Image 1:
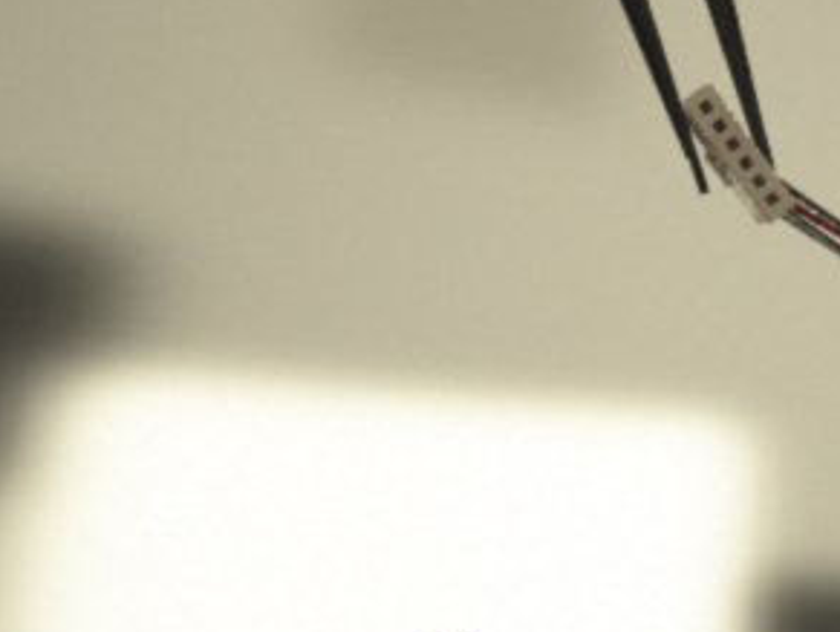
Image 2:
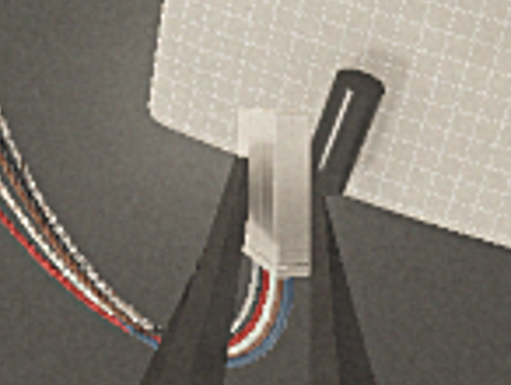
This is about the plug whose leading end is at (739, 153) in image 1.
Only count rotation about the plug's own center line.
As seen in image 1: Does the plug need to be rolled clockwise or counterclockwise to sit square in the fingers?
Clockwise

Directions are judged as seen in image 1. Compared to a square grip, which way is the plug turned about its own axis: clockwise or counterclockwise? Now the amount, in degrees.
Counterclockwise, 18 degrees
